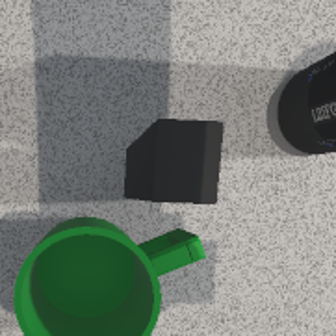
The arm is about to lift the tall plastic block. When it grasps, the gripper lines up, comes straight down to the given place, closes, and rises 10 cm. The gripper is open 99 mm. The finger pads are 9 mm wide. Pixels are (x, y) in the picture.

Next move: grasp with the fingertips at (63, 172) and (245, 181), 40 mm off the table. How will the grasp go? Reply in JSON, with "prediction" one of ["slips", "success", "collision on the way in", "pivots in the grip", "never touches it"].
{"prediction": "success"}
